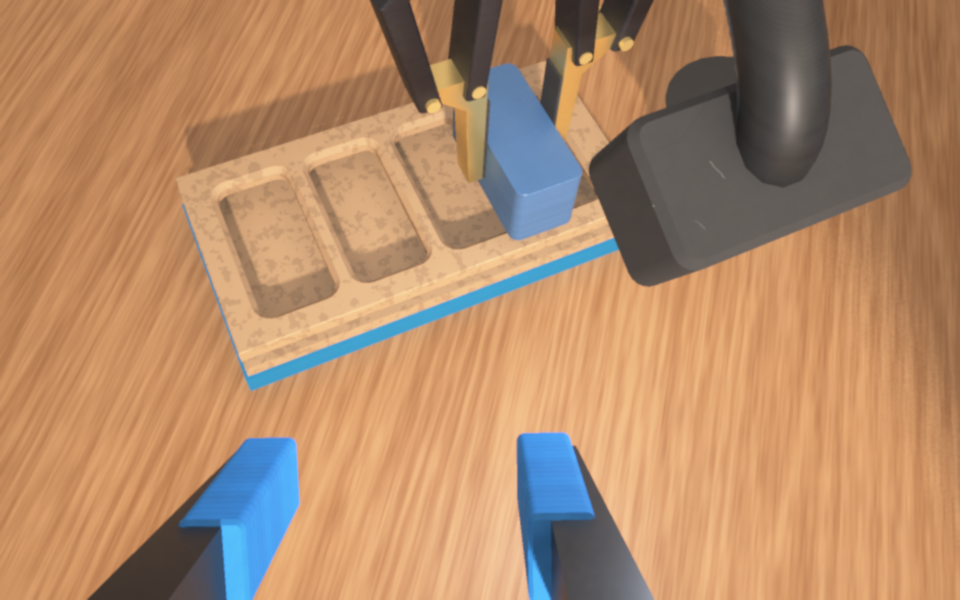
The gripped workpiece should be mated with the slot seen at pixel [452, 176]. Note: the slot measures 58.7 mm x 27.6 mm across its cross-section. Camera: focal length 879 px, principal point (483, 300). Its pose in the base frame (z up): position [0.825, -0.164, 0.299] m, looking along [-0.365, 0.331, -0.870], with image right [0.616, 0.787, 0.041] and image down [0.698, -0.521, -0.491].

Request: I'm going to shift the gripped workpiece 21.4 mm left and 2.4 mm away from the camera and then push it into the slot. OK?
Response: Yes. It's already straight, so go ahead.

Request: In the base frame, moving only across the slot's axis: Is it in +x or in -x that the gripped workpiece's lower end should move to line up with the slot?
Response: -x

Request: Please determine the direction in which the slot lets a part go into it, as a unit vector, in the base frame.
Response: [0.00, 0.00, -1.00]

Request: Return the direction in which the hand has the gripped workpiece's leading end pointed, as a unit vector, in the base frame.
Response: [-0.01, -0.01, -1.00]

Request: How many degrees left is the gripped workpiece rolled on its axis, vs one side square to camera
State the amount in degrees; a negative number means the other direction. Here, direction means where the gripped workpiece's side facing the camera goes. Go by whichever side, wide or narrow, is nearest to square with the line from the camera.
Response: -32
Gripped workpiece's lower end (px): (510, 174)
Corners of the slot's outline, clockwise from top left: (389, 132), (454, 111), (519, 223), (450, 248)
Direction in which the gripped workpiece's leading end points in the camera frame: [-0.06, 0.49, 0.87]
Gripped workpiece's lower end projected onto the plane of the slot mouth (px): (508, 185)
